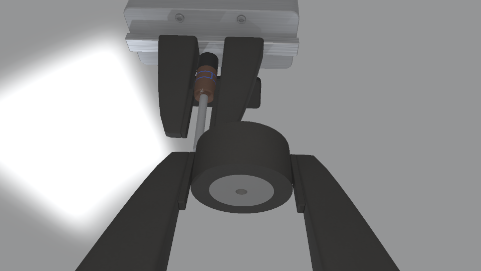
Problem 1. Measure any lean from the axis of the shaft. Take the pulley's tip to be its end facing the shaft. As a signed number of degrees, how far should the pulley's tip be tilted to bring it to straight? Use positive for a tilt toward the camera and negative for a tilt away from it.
+3°
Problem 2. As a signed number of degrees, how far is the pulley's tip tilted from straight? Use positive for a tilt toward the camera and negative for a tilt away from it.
-3°
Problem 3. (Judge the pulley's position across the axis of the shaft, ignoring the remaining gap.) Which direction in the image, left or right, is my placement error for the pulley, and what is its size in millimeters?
Right, 19.6 mm
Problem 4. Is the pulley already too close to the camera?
Yes
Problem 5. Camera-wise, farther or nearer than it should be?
Nearer
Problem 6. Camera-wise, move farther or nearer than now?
Farther
